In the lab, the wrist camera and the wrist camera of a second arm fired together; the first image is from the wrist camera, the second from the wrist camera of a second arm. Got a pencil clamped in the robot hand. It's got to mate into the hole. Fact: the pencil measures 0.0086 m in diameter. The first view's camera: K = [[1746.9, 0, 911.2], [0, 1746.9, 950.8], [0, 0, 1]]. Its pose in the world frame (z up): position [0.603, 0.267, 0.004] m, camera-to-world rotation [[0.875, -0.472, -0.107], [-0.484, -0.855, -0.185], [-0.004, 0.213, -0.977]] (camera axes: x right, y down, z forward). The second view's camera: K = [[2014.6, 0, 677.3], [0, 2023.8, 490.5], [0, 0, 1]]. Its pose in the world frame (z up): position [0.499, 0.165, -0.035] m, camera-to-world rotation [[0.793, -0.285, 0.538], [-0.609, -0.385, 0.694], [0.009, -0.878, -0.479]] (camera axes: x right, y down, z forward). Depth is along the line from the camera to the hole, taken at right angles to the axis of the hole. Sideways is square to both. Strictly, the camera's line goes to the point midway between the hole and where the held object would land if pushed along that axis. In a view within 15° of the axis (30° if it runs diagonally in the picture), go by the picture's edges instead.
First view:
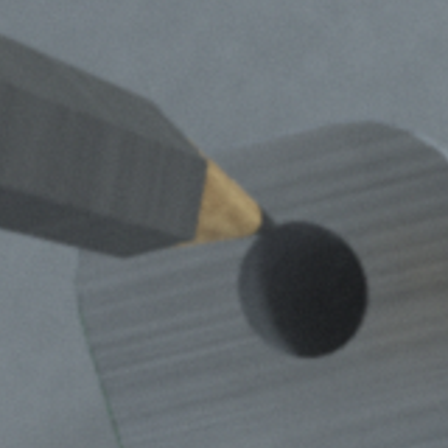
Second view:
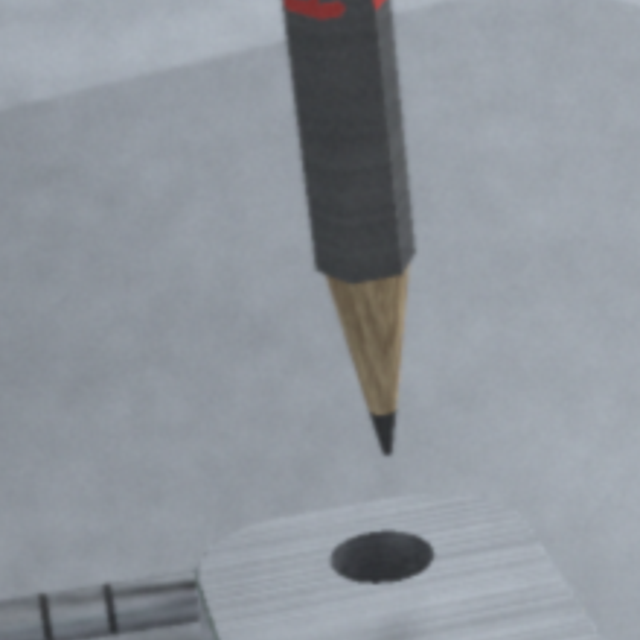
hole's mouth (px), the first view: (303, 290)
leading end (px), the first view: (269, 225)
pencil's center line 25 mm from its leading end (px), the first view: (81, 161)
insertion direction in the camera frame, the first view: [0.00, -0.21, 0.98]
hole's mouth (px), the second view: (382, 556)
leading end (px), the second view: (387, 453)
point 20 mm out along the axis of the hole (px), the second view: (367, 353)
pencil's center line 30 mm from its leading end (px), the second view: (351, 135)
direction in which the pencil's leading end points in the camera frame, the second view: [0.02, 0.85, 0.53]
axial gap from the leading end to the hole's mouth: 9 mm
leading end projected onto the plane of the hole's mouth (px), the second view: (393, 540)
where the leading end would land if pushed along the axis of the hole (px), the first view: (315, 249)
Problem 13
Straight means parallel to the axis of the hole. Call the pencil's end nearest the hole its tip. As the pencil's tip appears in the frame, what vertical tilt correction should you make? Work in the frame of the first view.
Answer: Tip tilted down
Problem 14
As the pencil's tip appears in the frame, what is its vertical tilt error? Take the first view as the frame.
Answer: Tip tilted up
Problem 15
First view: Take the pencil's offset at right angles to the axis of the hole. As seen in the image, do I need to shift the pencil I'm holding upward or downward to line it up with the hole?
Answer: downward
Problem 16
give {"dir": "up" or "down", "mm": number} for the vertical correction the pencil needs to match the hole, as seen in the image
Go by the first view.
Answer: {"dir": "down", "mm": 3}
